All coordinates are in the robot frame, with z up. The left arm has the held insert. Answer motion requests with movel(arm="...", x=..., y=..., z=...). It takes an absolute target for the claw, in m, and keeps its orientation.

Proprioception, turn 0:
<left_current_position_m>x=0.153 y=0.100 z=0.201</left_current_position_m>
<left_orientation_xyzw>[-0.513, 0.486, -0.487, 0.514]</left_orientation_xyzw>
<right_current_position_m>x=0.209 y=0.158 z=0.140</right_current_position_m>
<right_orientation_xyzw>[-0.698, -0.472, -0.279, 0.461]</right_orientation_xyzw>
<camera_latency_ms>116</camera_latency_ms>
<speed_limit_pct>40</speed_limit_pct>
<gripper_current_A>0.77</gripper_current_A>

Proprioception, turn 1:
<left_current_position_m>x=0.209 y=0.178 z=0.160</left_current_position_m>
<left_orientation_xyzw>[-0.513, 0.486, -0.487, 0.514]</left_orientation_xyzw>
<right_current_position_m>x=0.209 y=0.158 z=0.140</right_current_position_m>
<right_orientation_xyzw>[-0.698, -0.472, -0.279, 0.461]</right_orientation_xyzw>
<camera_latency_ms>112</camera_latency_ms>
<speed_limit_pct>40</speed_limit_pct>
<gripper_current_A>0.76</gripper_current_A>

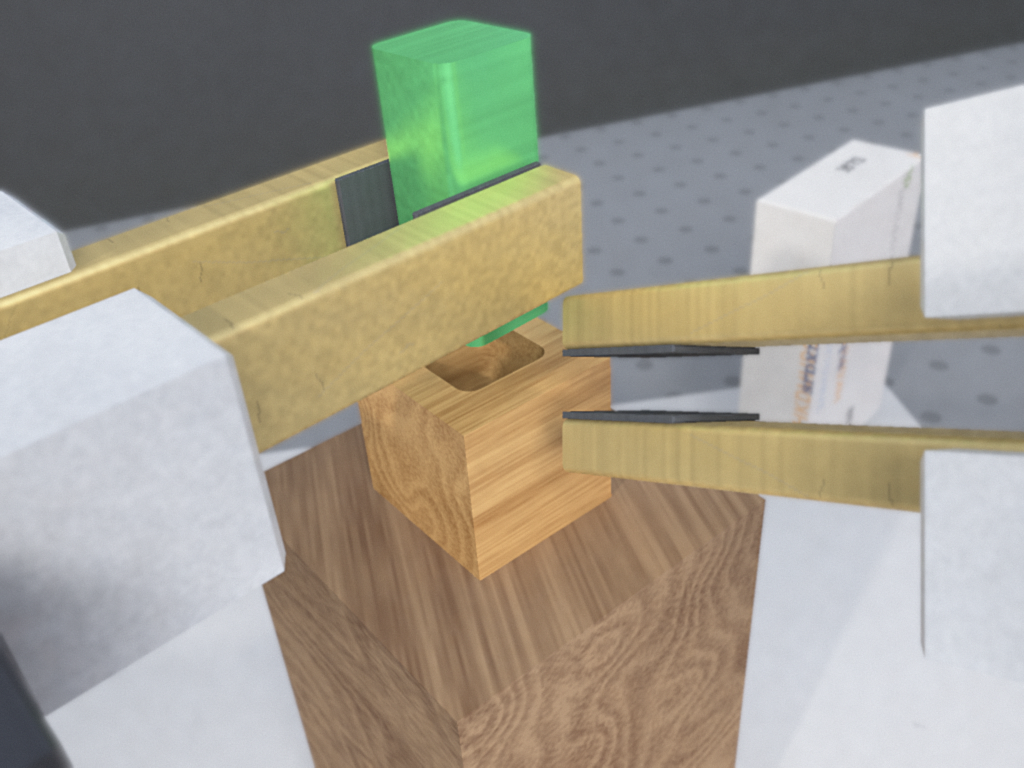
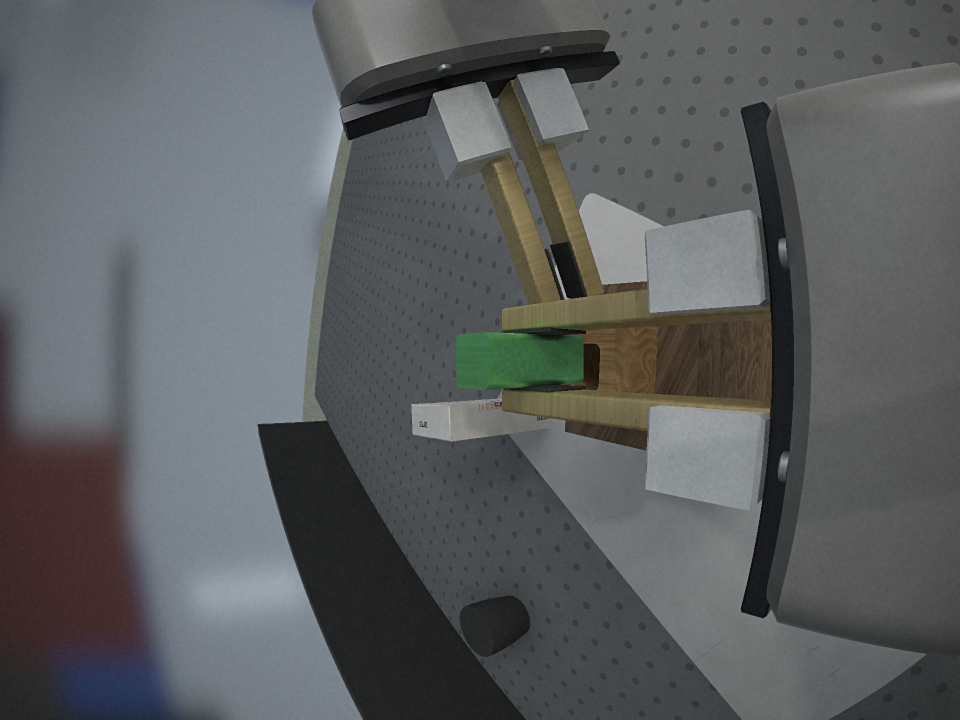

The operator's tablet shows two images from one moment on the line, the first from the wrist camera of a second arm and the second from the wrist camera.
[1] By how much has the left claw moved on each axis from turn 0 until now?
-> x=0.056 y=0.078 z=-0.041
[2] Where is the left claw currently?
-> x=0.209 y=0.178 z=0.160
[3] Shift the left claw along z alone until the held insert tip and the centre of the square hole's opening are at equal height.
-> movel(arm="left", x=0.209, y=0.178, z=0.152)
